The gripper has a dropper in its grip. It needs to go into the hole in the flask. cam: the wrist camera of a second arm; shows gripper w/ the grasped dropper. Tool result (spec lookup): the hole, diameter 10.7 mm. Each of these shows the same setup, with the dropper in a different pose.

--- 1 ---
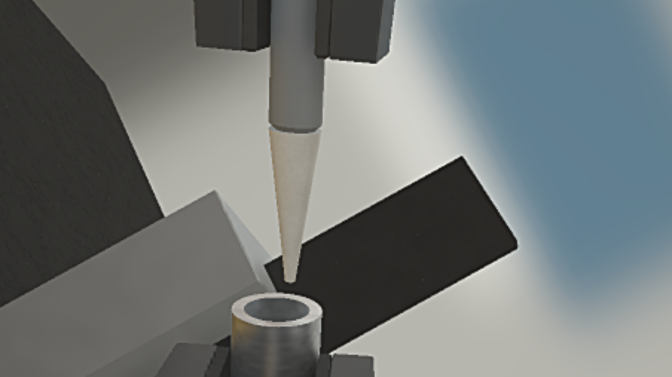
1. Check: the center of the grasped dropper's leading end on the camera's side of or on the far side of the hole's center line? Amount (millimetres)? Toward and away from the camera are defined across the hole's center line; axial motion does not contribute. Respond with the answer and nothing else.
9.0 mm to the far side
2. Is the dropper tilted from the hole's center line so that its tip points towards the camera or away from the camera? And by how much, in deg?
0°
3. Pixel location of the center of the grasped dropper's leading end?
x=289, y=280
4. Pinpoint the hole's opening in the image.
x=277, y=309
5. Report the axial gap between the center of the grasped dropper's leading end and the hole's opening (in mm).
1.7

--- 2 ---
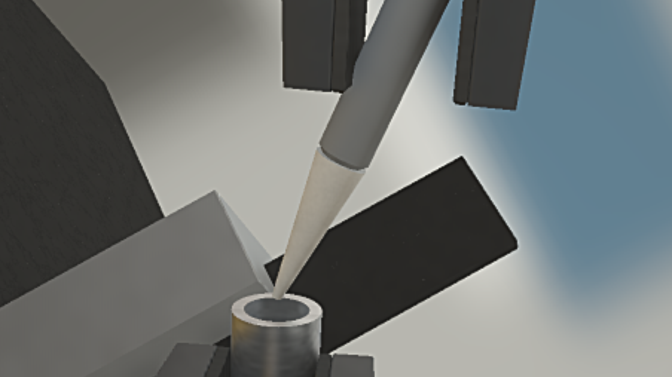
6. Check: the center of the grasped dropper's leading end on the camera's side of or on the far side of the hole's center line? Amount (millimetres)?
4.2 mm to the far side
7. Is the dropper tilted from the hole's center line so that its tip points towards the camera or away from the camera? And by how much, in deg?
4° away
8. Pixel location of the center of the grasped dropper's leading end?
x=276, y=297
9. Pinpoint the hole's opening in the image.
x=277, y=309
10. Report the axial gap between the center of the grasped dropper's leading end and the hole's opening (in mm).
0.5
